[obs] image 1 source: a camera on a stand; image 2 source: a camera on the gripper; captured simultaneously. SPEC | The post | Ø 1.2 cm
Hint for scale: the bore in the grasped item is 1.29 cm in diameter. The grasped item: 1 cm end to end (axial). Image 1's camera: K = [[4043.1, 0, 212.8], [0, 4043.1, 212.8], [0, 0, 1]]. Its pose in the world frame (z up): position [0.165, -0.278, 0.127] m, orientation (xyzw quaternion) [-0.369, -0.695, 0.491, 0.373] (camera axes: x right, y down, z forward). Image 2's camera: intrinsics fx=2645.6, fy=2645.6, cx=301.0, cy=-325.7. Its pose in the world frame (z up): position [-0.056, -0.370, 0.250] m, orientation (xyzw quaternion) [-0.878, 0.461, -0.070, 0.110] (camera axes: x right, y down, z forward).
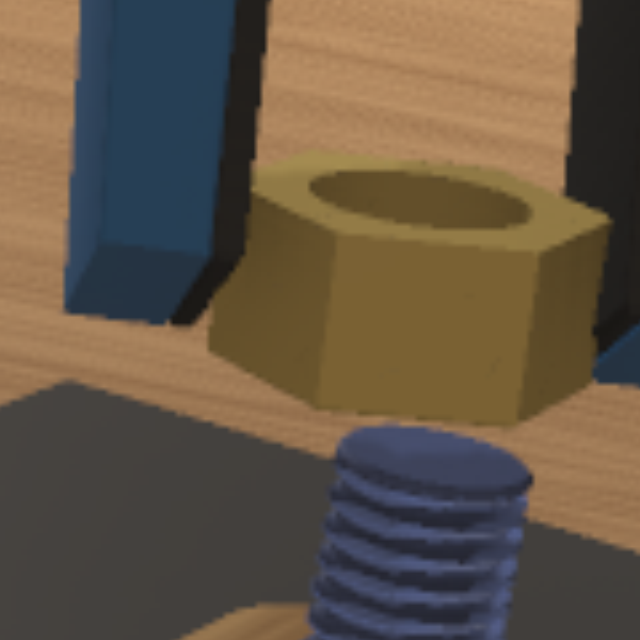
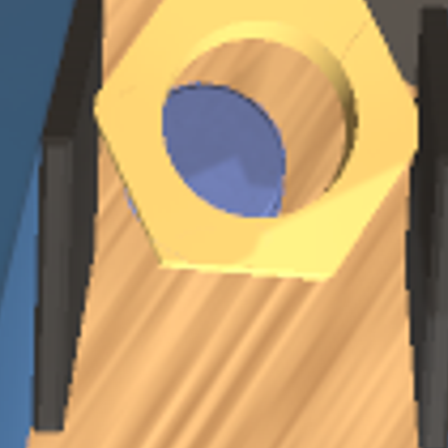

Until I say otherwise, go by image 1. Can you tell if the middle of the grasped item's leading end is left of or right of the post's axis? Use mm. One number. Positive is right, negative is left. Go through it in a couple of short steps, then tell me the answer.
Lower end at (398, 371), post at (435, 456)
Gap along the axis ≈ 5.3 mm
Pushed straight on, it lands at (383, 459)
Its miss has a component of 51.2 px left
Scale that way ≈ 17.34 px/mm
Offset = 51.2 / 17.34 = 3.0 mm
So: -3.0
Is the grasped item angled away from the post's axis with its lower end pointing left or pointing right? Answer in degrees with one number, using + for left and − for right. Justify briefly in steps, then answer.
Lower end at (398, 371)
10 mm back along its center line: (420, 202)
If it were straight, that would be at (428, 203)
The difference has a component of 7.5 px left
At about 17.7 px/mm, that's 7.5 / 17.7 = 0.4 mm
Its top leans asin(0.4 / 10) = 2° that way, so its lower end points right
So: -2
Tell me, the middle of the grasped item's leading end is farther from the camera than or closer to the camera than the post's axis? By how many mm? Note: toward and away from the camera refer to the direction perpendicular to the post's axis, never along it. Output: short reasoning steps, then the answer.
Lower end at (398, 371), post at (435, 456)
Gap along the axis ≈ 5.3 mm
Pushed straight on, it lands at (383, 459)
Its miss has a component of 13.1 px closer to the camera
Scale that way ≈ 5.02 px/mm
Offset = 13.1 / 5.02 = 2.6 mm
So: closer, 2.6 mm
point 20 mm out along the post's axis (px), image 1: (495, 124)
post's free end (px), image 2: (203, 165)
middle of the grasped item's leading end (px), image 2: (252, 131)
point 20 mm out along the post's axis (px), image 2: (198, 140)
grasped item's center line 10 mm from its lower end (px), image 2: (259, 118)
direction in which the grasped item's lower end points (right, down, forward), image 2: [-0.06, 0.25, 0.97]
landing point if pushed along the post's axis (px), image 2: (252, 138)
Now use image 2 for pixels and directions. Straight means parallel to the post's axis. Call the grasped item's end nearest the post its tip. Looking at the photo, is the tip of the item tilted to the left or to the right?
To the left.
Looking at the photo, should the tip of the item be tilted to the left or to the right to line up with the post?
To the right.
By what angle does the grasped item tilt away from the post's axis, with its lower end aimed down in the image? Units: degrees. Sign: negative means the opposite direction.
0
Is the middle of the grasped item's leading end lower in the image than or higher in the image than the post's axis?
higher
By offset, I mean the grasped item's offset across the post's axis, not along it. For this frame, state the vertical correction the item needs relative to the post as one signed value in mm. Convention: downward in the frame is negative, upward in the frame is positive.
-1.9 mm
